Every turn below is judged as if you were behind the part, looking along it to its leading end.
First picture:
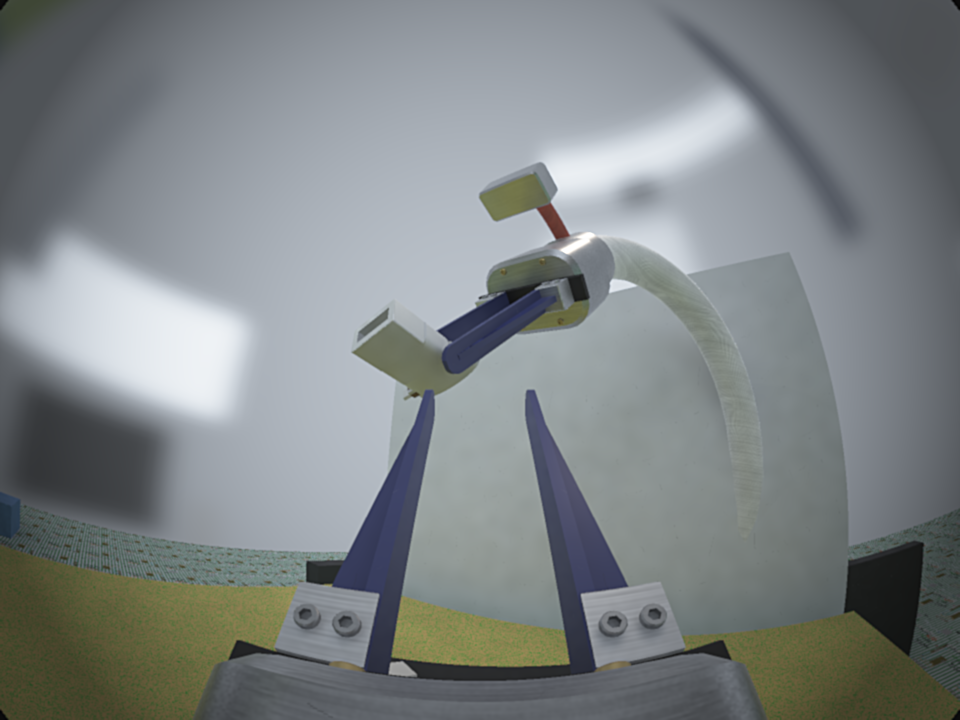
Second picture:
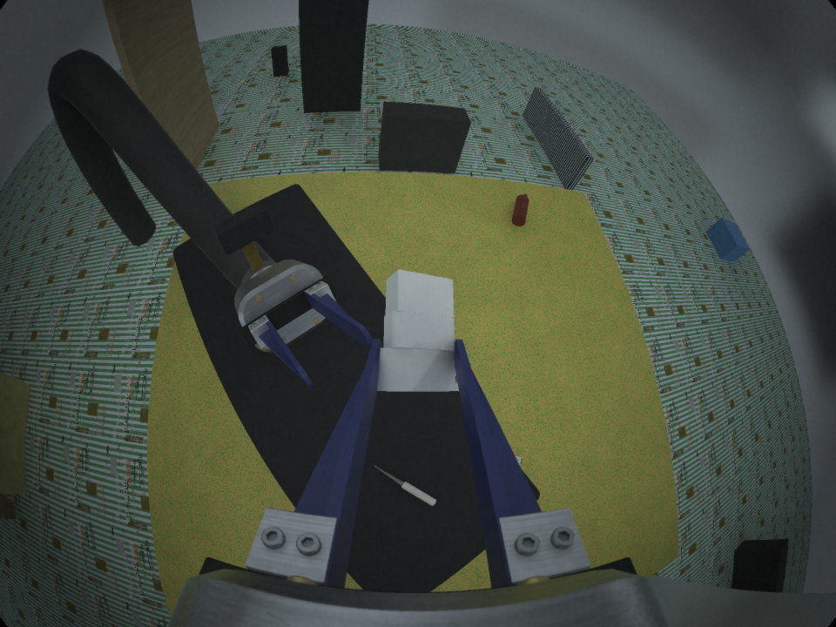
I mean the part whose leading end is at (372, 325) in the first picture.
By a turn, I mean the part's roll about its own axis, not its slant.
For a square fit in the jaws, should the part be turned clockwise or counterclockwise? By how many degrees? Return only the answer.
Counterclockwise, 27.6°
